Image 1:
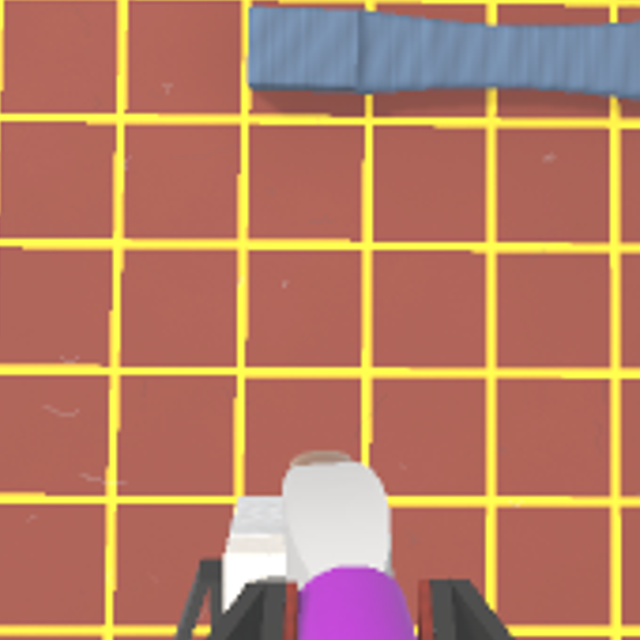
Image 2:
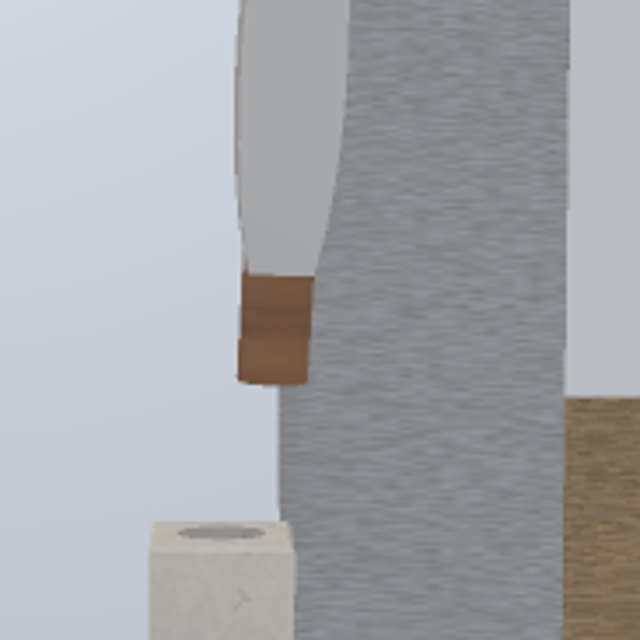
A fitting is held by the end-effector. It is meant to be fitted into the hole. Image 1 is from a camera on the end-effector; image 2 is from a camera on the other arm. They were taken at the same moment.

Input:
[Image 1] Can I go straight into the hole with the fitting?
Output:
Not yet. Swing the fitting's back end 3 degrees left and 6 degrees up in the image, pivoting on its tip. Twist it 3 degrees clockwise, as seen from its back end. Move the fitting 4.7 mm left and 16.0 mm down in the image. Then guide it straight in.
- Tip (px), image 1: [320, 462]
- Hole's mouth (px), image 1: [278, 592]
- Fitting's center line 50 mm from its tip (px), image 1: [351, 614]
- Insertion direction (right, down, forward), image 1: [-0.05, 0.07, 1.00]
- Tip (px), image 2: [272, 381]
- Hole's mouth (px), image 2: [221, 532]
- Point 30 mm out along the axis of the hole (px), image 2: [222, 189]
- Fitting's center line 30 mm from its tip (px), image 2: [289, 69]
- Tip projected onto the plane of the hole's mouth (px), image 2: [271, 484]
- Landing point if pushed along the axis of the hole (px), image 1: [320, 449]
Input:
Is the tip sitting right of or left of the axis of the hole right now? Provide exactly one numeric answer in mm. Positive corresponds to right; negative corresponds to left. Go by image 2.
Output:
4.5
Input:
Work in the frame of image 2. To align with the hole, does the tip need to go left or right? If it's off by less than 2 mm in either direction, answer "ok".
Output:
Left
